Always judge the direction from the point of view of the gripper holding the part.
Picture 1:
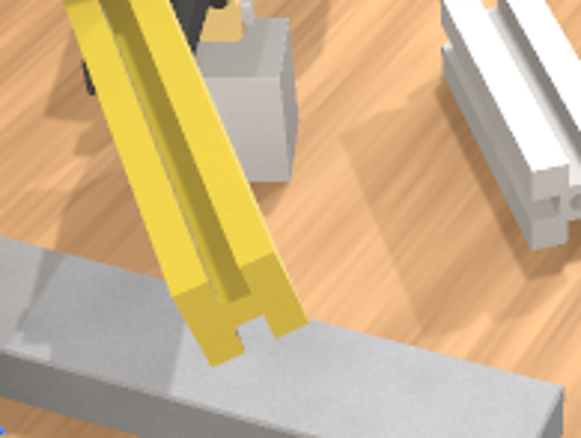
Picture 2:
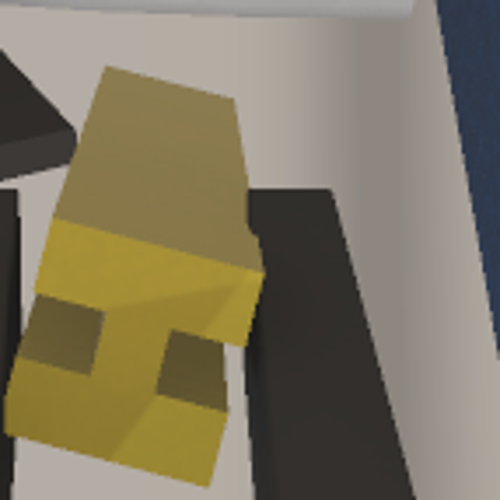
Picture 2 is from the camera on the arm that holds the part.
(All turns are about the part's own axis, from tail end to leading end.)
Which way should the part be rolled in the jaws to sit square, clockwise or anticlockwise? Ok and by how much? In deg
14 deg anticlockwise
